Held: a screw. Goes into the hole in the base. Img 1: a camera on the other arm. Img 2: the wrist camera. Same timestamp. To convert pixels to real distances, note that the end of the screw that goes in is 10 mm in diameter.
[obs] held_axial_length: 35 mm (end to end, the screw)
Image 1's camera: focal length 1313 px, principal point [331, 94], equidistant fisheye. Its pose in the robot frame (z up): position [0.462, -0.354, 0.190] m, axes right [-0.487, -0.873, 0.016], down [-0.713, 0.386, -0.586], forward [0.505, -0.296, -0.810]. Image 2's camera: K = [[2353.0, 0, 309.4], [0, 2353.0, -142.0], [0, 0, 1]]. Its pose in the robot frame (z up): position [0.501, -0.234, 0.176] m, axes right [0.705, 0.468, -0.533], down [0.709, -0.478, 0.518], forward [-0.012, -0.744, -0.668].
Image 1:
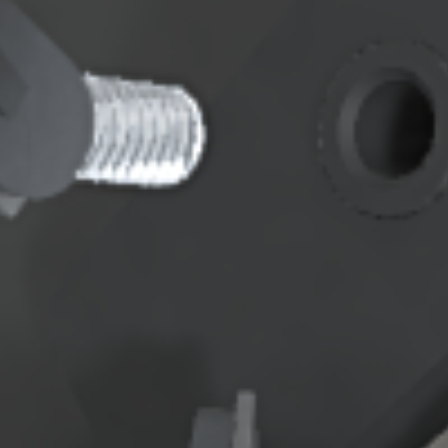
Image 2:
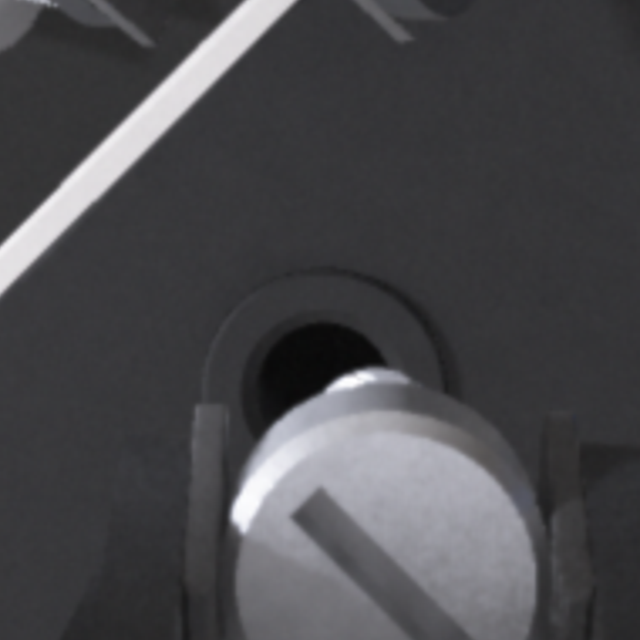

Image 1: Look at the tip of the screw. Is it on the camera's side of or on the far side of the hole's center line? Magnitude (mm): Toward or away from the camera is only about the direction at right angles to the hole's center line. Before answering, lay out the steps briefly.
Image 1: tip at [170, 137], hole at [386, 127]
Image 2: tip at [376, 434], hole at [324, 393]
Let g be the gap along the axis, d the offset away from image 1's camera, and s the offset downward in image 1
s ≈ 4.5 mm
In image 1 it looks 20.8 mm out along the axis: 0.6 g + 0.8 d - 0.02 s = 20.8
In image 2 it looks 4.0 mm across the axis (right is positive): 1.0 d - 0.01 s = 4.0
Solving: g = 29.4 mm, d = 4.0 mm
Final answer: far side, 4.0 mm
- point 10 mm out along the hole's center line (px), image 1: [332, 118]
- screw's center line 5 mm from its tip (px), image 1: [133, 132]
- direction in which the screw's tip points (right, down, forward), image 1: [0.64, 0.11, 0.76]
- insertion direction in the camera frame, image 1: [0.62, 0.12, 0.77]
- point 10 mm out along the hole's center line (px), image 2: [321, 423]
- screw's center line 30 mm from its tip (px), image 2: [384, 557]
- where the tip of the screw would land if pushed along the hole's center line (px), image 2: [376, 344]
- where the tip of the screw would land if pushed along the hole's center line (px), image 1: [353, 162]

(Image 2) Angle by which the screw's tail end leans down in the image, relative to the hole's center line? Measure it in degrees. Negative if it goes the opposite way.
-1
